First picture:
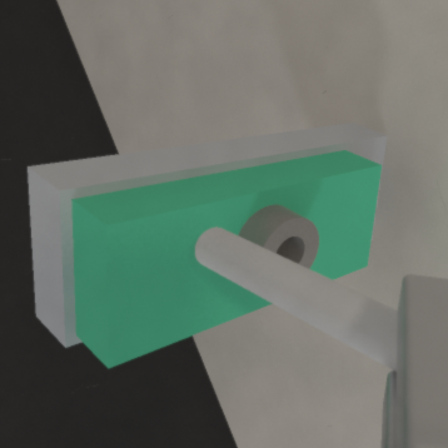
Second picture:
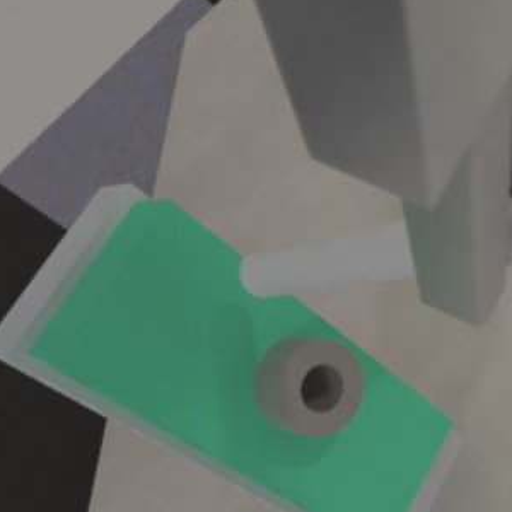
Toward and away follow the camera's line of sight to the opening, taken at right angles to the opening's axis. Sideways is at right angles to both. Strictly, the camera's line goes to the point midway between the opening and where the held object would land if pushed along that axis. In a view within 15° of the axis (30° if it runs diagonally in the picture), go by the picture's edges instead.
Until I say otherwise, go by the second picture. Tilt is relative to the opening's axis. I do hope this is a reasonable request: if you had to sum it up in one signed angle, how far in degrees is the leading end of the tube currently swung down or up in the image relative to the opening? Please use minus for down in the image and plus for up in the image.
-6.8°
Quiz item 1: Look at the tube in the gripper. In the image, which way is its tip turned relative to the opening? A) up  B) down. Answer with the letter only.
B
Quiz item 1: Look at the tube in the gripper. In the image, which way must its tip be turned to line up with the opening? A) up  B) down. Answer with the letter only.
A
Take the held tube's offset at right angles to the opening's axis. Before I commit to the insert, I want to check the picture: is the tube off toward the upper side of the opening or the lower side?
It's off toward the upper side in the picture.
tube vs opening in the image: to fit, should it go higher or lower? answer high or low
low
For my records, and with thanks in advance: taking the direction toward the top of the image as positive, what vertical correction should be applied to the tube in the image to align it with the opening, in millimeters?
-24 mm
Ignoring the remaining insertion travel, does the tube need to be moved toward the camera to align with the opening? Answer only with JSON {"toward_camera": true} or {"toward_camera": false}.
{"toward_camera": false}
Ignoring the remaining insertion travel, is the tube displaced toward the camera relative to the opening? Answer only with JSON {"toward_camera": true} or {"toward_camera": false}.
{"toward_camera": true}
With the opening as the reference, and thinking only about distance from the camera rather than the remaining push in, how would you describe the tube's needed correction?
Further from the camera
